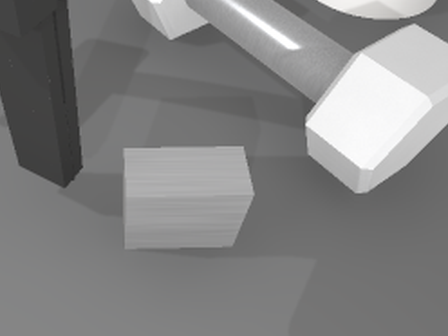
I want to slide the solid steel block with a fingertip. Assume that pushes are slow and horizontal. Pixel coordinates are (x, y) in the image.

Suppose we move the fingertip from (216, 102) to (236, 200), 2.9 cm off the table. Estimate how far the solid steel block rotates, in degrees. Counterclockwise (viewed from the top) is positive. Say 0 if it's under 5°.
-53
